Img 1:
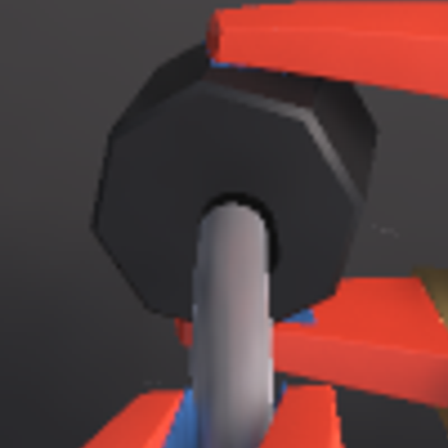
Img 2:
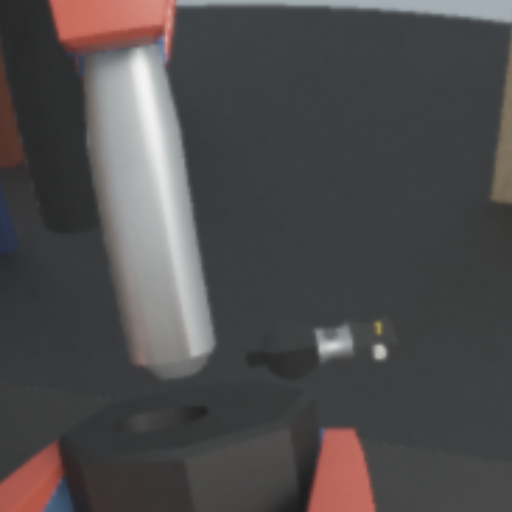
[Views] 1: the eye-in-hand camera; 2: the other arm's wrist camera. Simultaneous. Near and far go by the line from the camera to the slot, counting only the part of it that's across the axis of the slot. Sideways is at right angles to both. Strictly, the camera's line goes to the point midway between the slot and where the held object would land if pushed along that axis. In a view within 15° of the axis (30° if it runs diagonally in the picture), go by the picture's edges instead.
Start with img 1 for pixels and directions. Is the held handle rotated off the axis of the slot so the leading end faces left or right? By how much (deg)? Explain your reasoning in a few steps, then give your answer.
Leading end at (232, 236)
50 mm back along its center line: (232, 404)
If it were straight, that would be at (172, 400)
The difference has a component of 57.8 px right
At about 7.35 px/mm, that's 57.8 / 7.35 = 7.9 mm
Its tail end leans asin(7.9 / 50) = 9° that way, so its leading end points left
Final answer: left, 9°
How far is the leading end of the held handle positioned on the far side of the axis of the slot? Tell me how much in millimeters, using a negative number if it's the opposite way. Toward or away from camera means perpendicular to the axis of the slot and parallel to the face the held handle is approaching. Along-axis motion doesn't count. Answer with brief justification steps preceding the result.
Img 1: leading end at (232, 236), slot at (238, 239)
Img 2: leading end at (176, 371), slot at (160, 419)
Let g be the gap along the axis, d the offset away from img 1's camera, and s the offset to the right in img 1
s ≈ -1.3 mm
In img 1 it looks -0.1 mm out along the axis: 0.47 g + 0.88 d + 0.01 s = -0.1
In img 2 it looks 8.1 mm out along the axis: 0.97 g + 0.13 d - 0.2 s = 8.1
Solving: g = 8.7 mm, d = -4.8 mm
Final answer: -4.8
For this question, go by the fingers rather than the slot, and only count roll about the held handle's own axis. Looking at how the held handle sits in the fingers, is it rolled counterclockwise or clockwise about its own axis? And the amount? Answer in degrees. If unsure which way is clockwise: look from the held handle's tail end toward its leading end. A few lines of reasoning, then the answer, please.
Across its leading end, its midline runs from (212, 237) to (252, 236)
Square in the fingers, that would run from (212, 240) to (252, 233)
So it's rolled about 8° clockwise
Final answer: clockwise, 8°
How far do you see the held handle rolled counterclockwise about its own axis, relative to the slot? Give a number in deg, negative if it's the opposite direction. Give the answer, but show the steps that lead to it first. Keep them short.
Across its leading end, its midline runs from (212, 237) to (252, 236)
Matched to the slot, that would run from (212, 239) to (252, 233)
So it's rolled about 8° clockwise
Final answer: -8
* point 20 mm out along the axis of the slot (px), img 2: (141, 315)
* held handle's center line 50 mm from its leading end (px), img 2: (127, 100)
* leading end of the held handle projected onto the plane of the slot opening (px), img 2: (184, 416)
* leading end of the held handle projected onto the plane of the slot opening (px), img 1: (240, 215)
